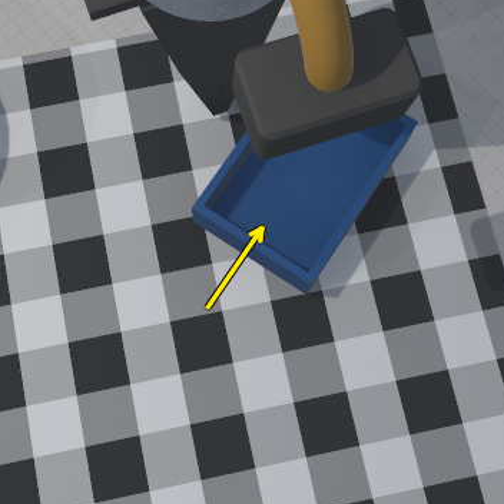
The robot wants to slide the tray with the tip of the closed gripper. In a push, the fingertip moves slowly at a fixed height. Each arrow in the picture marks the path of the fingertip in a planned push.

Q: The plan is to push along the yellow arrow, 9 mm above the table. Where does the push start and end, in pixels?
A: From (207, 307) to (262, 228)

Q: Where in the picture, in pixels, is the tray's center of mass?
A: (303, 174)

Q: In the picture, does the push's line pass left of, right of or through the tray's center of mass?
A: Through it

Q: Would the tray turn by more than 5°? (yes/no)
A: no
